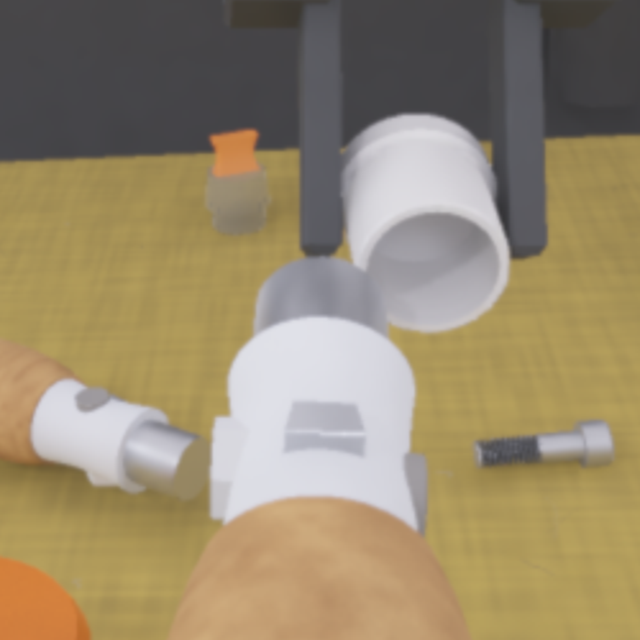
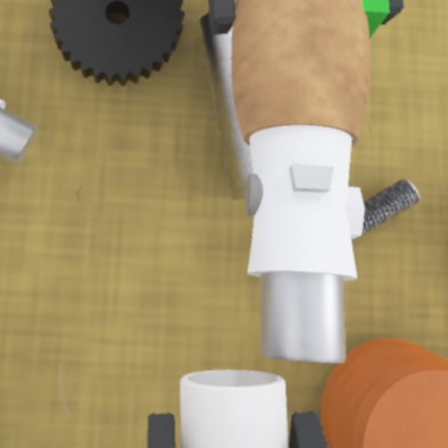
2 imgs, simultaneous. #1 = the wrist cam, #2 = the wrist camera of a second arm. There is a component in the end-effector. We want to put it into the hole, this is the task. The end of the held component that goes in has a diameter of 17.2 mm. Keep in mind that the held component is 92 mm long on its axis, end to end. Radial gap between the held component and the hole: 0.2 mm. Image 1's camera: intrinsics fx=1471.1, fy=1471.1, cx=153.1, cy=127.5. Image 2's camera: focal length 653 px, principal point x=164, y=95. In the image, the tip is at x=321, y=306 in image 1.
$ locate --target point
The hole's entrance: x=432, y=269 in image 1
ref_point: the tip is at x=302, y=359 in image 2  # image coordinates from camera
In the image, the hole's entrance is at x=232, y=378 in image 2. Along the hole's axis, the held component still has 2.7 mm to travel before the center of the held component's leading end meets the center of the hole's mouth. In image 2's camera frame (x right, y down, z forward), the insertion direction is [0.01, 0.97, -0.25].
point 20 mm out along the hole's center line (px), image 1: x=455, y=357
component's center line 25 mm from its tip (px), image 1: x=320, y=438
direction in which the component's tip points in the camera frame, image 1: [0.10, -0.52, 0.85]
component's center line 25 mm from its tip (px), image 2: x=300, y=235
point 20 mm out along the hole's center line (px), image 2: x=228, y=272
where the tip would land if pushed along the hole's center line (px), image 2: x=303, y=374
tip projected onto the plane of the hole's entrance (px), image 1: x=319, y=294
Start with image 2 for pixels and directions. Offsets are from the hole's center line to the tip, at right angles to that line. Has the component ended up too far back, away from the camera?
Yes
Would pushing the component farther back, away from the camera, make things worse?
Yes
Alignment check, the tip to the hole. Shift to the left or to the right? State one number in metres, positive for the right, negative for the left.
-0.014
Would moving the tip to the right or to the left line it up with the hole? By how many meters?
0.014 m left
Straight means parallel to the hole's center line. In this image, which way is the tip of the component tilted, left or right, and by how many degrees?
Left, 3 degrees
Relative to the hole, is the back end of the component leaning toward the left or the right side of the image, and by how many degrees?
Toward the right side, 3 degrees
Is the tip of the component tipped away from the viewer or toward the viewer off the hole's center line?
toward
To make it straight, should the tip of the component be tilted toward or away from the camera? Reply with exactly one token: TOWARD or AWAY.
AWAY
